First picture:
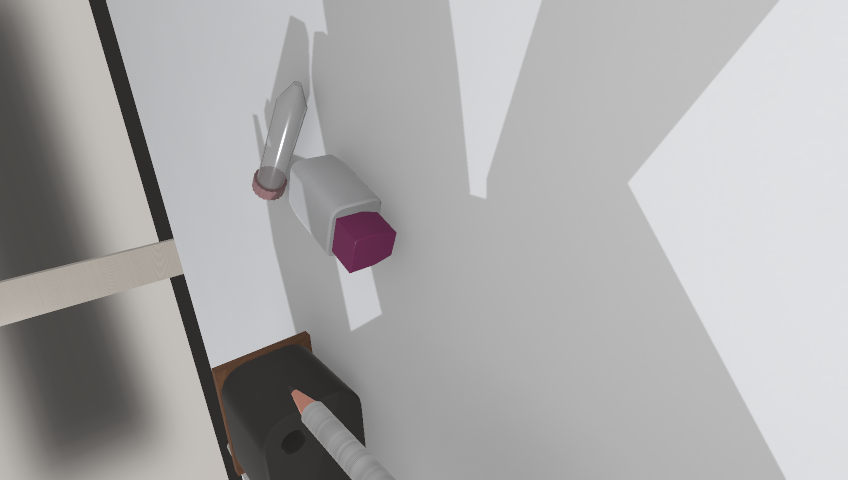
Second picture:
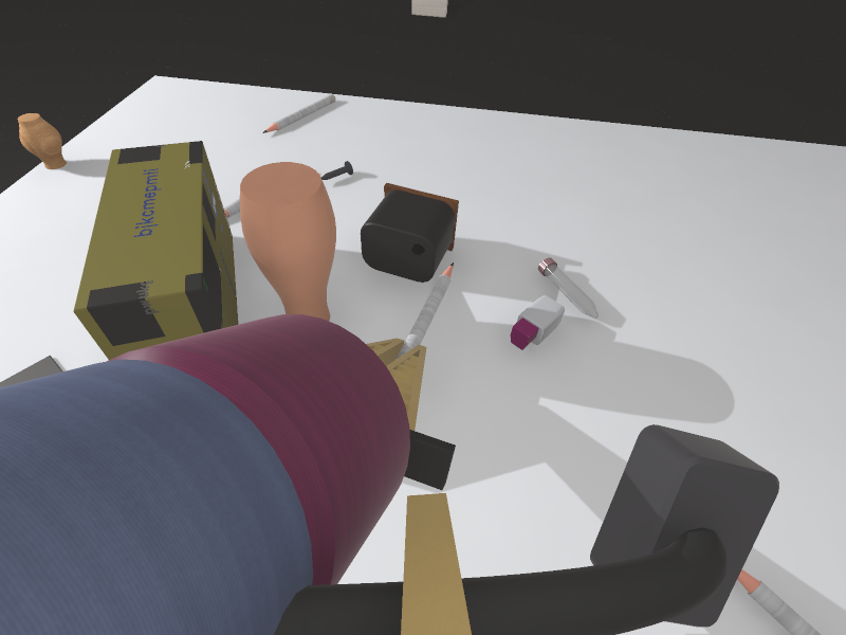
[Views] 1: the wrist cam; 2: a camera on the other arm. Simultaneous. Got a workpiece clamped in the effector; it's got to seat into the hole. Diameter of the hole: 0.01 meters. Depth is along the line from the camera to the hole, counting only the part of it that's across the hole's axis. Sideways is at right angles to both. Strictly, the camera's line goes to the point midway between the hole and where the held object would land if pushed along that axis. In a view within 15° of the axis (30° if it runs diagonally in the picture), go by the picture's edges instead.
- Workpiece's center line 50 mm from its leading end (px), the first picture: (366, 471)
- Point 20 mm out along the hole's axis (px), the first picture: (319, 474)
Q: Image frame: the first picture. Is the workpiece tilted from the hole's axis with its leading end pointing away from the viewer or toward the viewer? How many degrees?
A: 0°
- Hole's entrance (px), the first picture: (293, 442)
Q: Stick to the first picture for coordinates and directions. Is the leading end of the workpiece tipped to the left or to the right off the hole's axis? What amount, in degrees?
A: 0°
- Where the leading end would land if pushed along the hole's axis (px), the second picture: (454, 261)
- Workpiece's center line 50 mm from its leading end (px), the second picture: (427, 313)
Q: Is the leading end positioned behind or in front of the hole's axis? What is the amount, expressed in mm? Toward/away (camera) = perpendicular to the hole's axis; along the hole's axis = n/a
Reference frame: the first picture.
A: In front, 23.6 mm
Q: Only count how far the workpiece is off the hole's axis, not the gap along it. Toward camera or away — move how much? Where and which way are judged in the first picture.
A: 23.6 mm away from the camera.
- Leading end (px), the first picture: (289, 386)
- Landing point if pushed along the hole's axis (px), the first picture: (287, 384)
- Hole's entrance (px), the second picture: (418, 249)
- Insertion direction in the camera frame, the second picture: [0.35, -0.68, 0.64]
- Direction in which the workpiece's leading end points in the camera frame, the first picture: [-0.63, -0.27, 0.73]
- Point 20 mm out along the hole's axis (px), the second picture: (407, 267)
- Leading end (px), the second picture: (453, 262)
